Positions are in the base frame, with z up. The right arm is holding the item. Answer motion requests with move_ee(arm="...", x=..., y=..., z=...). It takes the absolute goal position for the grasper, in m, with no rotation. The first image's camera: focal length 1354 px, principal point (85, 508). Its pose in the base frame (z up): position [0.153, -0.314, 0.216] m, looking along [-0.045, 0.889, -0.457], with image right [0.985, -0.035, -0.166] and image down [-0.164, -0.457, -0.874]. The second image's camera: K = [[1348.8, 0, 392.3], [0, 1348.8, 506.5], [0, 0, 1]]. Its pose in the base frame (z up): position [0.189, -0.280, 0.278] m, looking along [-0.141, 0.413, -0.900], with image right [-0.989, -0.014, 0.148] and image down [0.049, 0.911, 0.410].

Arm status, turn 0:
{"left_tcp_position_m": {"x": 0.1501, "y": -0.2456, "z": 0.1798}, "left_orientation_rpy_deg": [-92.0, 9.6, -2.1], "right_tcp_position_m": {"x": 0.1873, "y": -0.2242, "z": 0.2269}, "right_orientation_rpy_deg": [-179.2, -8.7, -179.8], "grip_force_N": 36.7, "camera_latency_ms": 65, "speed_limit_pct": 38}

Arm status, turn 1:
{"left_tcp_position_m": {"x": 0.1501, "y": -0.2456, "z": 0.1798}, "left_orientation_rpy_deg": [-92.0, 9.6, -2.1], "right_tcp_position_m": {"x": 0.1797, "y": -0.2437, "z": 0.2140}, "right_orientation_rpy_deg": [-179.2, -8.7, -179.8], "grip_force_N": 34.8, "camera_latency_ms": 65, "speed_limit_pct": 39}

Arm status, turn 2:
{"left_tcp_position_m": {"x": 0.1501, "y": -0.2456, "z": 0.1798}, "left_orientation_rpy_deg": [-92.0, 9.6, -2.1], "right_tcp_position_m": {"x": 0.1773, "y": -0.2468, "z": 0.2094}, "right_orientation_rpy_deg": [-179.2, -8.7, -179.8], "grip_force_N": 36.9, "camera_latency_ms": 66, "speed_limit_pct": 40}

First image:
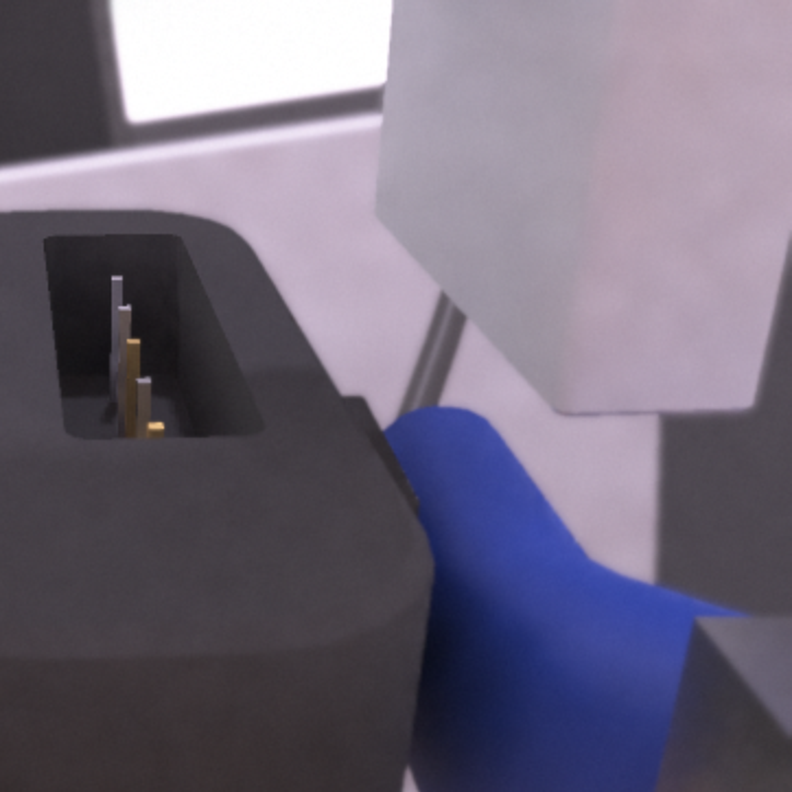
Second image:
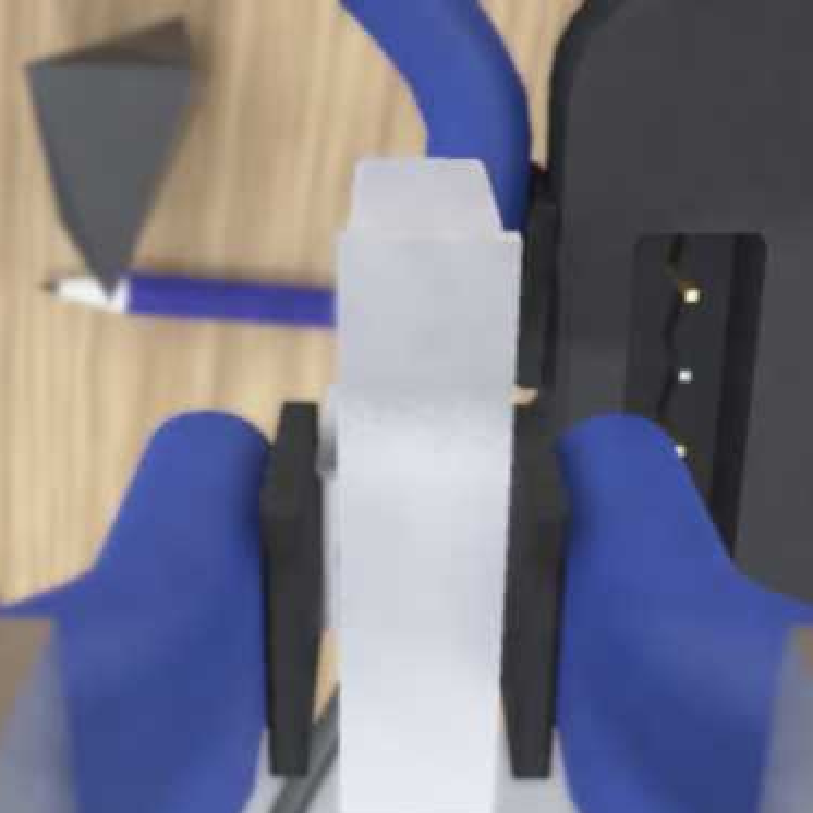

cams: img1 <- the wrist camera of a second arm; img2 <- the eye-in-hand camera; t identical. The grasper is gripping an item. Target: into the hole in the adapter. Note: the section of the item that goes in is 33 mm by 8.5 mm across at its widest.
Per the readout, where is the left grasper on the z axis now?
0.1798 m

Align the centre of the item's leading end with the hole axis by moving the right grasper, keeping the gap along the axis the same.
move_ee(arm="right", x=0.1578, y=-0.2411, z=0.2127)
